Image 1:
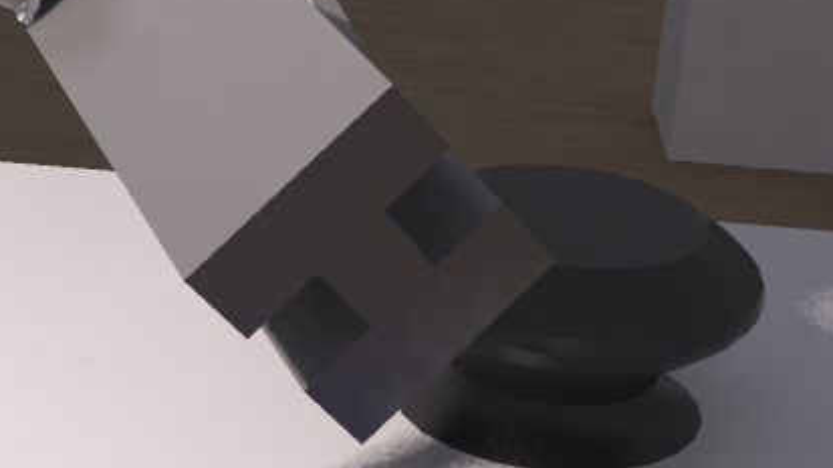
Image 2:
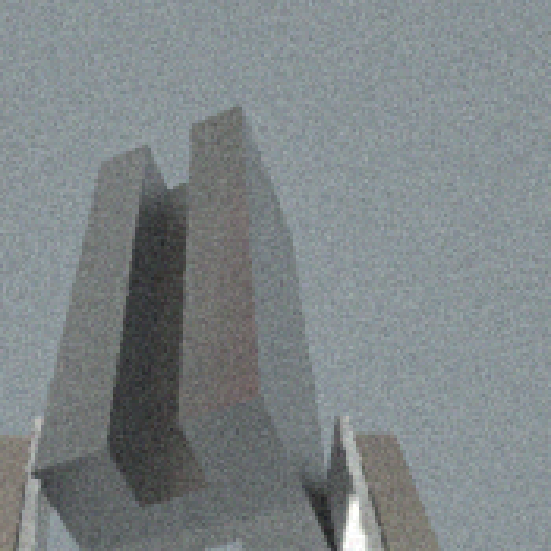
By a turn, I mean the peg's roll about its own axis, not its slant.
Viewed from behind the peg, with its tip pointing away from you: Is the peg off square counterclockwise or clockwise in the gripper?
Counterclockwise
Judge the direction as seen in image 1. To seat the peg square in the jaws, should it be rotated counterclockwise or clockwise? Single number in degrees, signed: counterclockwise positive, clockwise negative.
24
